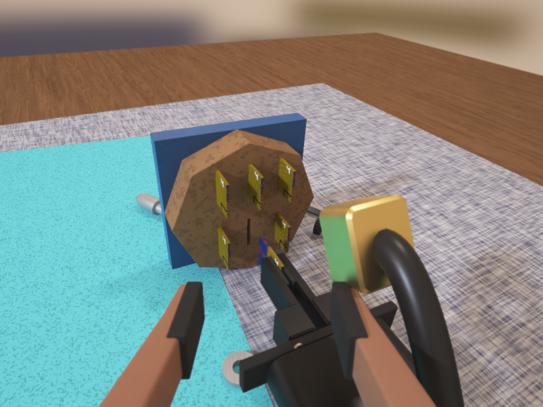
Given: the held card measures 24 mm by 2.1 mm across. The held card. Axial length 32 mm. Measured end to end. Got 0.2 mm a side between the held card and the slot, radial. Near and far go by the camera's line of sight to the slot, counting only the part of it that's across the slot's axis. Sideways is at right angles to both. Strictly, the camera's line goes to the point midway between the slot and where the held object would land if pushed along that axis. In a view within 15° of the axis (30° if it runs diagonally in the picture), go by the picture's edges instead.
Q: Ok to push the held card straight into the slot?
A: Yes. It's lined up and straight, so guide it straight in.
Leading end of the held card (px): (260, 249)
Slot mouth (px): (248, 232)
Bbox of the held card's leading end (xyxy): [258, 235, 262, 262]
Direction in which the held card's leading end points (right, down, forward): [-0.43, -0.52, 0.74]
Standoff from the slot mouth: 20.1 mm
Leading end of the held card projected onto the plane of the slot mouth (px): (248, 232)
